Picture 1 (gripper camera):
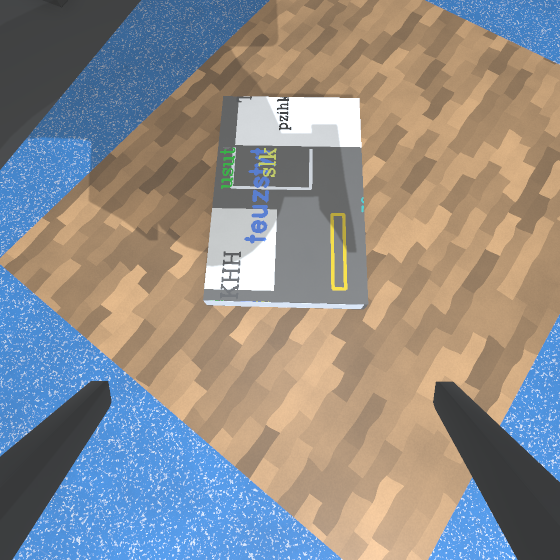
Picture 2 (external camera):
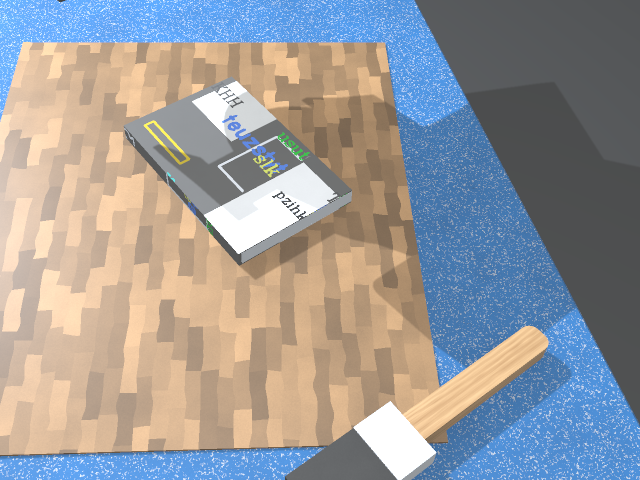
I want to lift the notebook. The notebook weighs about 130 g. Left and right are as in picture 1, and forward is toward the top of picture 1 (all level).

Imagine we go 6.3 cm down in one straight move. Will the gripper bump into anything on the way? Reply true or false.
false
